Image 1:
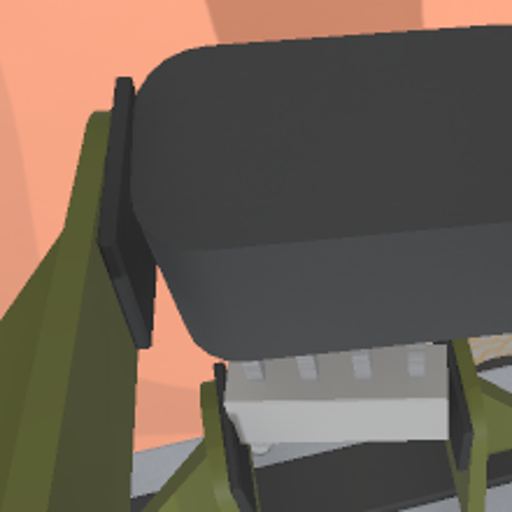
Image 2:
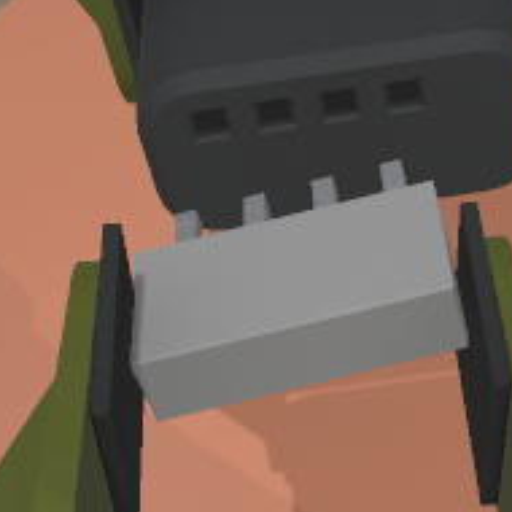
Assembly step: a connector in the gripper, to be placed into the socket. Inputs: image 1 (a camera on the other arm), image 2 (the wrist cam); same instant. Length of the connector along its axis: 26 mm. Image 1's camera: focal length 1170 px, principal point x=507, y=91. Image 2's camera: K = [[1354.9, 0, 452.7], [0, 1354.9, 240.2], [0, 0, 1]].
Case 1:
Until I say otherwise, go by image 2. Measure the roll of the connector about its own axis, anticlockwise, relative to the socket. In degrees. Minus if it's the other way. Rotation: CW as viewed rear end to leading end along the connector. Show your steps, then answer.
Across its leading end, its midline runs from x=179, y=222 to x=402, y=167
Matched to the socket, that would run from x=175, y=213 to x=404, y=176
So it's rolled about 6° anticlockwise
So: +6
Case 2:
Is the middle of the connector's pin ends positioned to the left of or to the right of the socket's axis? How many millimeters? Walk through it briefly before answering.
Leading end at x=290, y=194, socket at x=307, y=110
Gap along the axis ≈ 14.8 mm
Pushed straight in, it lands at x=285, y=114
Its miss has a component of 22.6 px to the left
Scale that way ≈ 8.23 px/mm
Offset = 22.6 / 8.23 = 2.7 mm
So: left, 2.7 mm
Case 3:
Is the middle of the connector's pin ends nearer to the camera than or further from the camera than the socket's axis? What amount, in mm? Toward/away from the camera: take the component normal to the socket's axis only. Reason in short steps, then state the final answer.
Image 2: leading end at x=290, y=194, socket at x=307, y=110
Image 1: leading end at x=332, y=348, socket at x=346, y=305
Let g be the gap along the axis, d the offset away from image 2's camera, and s the offset to the right in image 2
s ≈ -2.7 mm
In image 2 it looks 9.4 mm out along the axis: 0.62 g + 0.78 d + 0.01 s = 9.4
In image 1 it looks 5.6 mm out along the axis: 0.39 g - 0.92 d - 0.04 s = 5.6
Solving: g = 14.8 mm, d = 0.3 mm
So: further, 0.3 mm
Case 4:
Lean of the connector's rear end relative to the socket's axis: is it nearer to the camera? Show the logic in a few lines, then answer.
If it were straight, the connector would be seen about 42° from end-on
It's seen about 38° from end-on
Its rear end leans 42 - 38 = 4° nearer to the camera, so its leading end points further from the camera
So: yes
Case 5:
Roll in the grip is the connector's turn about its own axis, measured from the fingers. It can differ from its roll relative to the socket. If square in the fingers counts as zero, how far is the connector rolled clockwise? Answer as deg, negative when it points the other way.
-13
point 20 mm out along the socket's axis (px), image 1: x=353, y=358
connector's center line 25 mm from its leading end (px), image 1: x=345, y=412
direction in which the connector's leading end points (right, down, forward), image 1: [0.04, -0.59, -0.80]
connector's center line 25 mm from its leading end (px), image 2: x=302, y=348
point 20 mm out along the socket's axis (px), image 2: x=317, y=221
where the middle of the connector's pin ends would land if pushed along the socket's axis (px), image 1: x=325, y=308
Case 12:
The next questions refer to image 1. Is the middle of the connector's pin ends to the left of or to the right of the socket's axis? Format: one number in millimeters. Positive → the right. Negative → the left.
-2.8
